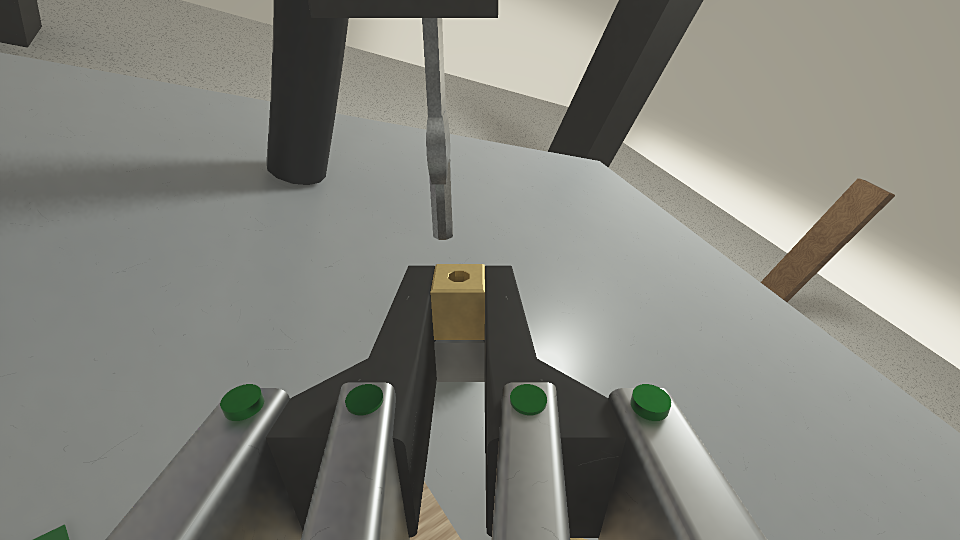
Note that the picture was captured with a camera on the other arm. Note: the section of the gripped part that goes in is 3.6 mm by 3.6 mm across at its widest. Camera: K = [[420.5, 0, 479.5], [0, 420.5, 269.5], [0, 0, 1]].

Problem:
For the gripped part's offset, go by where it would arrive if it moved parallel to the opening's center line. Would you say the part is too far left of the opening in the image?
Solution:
Yes
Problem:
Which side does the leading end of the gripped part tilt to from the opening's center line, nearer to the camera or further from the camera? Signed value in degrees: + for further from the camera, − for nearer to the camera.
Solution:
0.0
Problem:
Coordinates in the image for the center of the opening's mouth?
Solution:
(458, 276)
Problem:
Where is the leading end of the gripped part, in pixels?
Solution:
(443, 235)
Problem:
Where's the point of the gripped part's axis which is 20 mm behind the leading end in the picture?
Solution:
(437, 121)
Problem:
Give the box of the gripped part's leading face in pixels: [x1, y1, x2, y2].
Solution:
[433, 231, 453, 240]
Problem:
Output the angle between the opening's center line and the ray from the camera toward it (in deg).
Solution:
58.2°
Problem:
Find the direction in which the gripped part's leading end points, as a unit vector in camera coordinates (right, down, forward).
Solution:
[0.00, 0.86, 0.52]
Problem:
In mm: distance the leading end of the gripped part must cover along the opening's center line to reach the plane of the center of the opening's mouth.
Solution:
8.8 mm
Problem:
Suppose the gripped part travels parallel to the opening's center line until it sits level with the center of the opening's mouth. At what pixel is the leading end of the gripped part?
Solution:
(445, 276)
